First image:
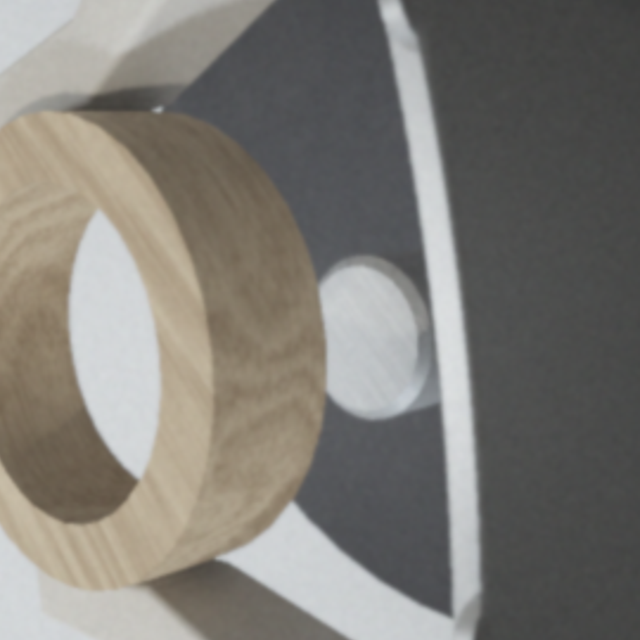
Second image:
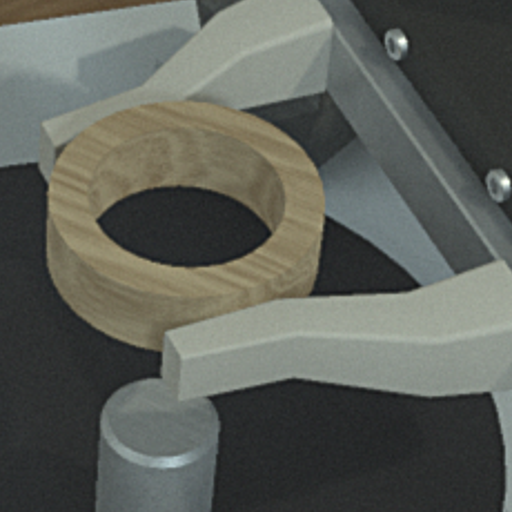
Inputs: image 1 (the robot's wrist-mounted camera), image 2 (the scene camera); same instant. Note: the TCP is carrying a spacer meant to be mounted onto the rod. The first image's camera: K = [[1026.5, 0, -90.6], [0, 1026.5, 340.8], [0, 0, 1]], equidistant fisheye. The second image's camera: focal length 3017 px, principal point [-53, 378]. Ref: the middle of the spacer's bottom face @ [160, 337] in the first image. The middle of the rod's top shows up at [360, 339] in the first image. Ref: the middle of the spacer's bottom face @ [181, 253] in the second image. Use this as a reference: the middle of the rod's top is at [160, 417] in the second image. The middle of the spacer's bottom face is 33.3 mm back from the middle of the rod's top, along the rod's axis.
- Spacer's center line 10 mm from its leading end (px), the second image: [185, 208]
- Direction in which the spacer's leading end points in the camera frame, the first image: [0.90, -0.12, 0.42]

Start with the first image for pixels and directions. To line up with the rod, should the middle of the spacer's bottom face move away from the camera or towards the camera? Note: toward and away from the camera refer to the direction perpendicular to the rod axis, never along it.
Away

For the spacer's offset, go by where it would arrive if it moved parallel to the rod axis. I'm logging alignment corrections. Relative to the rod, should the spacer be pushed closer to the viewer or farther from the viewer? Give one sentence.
It should be pushed farther from the viewer.

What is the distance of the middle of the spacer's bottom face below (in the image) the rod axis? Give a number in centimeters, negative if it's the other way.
-0.37

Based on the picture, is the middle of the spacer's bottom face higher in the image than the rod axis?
Yes
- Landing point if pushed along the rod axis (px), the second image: [170, 394]
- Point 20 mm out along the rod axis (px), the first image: [241, 362]
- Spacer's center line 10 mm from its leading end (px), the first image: [74, 351]
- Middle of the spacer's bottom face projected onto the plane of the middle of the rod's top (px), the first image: [379, 303]
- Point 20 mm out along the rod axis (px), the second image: [166, 335]

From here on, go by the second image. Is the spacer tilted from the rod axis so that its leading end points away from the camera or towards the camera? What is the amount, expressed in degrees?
0 degrees
